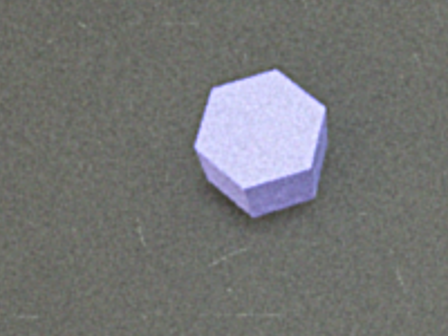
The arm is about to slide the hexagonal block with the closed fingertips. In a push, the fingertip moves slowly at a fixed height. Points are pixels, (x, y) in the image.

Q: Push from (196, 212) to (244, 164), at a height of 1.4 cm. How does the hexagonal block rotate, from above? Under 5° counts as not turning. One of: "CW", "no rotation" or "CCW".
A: no rotation
